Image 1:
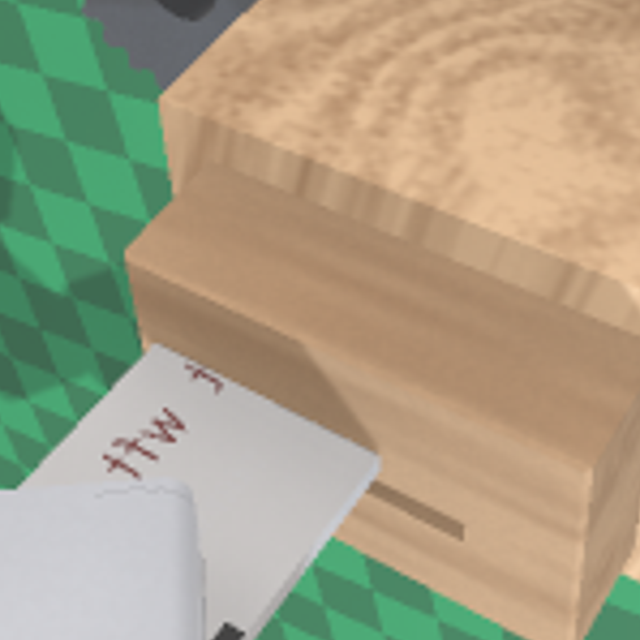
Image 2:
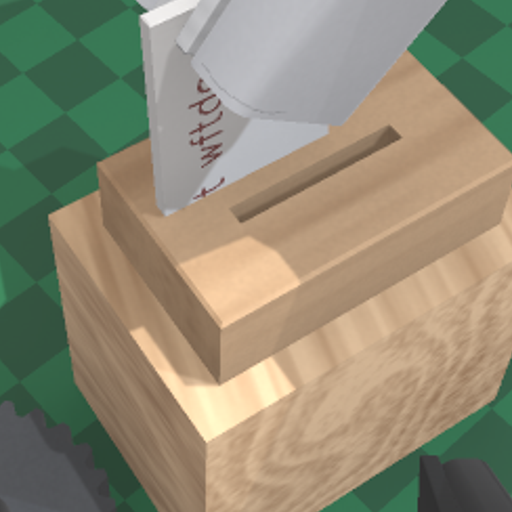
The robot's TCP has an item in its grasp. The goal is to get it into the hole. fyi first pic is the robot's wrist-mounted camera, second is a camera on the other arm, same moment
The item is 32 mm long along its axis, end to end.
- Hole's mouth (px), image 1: [341, 471]
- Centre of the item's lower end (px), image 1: [264, 403]
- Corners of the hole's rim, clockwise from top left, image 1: [226, 405], [464, 524], [464, 542], [229, 423]
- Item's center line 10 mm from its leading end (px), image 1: [198, 480]
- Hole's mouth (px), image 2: [317, 172]
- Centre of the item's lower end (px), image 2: [244, 169]
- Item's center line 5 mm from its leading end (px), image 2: [243, 143]
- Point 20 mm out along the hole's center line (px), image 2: [330, 63]
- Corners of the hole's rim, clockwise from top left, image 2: [228, 208], [389, 124], [402, 138], [241, 223]
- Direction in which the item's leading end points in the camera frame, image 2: [0.03, 0.64, 0.76]
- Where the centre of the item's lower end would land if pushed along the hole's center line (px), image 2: [243, 171]
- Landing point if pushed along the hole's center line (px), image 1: [266, 401]
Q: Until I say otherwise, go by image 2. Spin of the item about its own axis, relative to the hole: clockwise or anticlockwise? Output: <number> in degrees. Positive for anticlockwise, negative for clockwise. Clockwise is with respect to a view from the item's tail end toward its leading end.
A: -0.5
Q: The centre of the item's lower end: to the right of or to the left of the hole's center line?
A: Left
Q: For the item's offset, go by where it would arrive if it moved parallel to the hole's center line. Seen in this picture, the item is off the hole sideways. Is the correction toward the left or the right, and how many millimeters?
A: Toward the right, 9 mm
